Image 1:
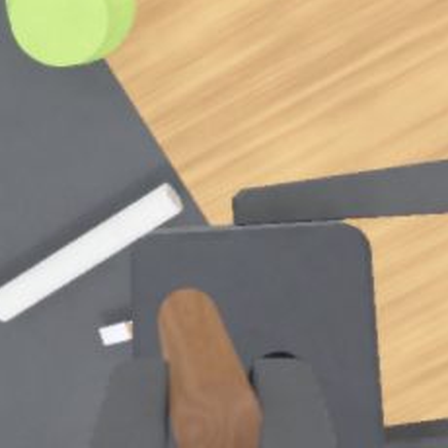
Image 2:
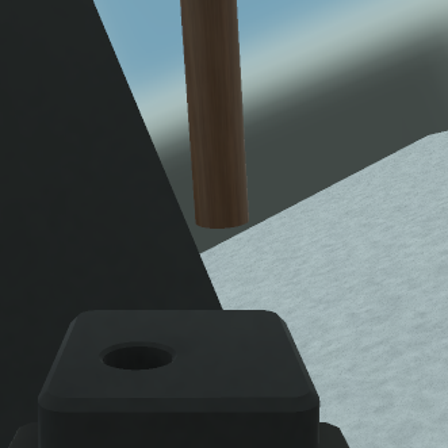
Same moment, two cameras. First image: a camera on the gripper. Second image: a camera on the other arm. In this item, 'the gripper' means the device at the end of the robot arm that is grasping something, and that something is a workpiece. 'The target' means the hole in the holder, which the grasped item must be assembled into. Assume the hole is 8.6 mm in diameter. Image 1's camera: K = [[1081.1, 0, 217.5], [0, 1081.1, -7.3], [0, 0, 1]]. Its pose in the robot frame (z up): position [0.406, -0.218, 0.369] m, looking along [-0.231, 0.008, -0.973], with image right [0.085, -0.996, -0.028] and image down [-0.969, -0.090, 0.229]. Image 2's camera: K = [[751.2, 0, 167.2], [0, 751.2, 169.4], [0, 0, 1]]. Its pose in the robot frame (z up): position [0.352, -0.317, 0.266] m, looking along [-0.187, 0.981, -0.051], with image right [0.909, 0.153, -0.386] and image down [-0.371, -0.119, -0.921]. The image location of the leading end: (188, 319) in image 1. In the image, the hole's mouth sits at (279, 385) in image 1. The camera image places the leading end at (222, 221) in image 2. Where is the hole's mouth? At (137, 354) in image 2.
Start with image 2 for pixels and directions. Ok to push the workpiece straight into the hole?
No. Tilt the workpiece's tail end 4 degrees right and 4 degrees away from the camera, pivoting on its leading end. Shift the workpiece 11 mm left and 11 mm toward the camera. Then slide it straight in.
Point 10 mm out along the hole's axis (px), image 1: (284, 401)
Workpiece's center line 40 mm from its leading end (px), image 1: (215, 415)
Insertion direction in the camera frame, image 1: [-0.01, 0.16, 0.99]
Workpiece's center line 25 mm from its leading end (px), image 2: (210, 34)
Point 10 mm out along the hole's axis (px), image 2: (137, 275)
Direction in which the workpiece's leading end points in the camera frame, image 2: [0.07, 0.98, 0.19]
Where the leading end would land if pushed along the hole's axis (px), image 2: (222, 325)
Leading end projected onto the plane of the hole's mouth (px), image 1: (190, 304)
